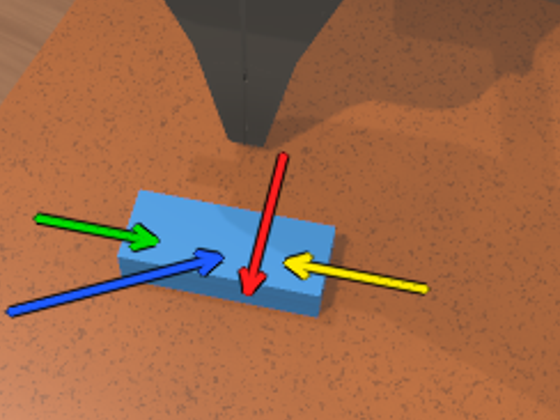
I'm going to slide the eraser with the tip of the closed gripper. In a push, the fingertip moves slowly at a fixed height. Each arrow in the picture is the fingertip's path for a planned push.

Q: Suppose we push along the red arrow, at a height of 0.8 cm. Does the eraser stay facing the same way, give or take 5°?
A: No
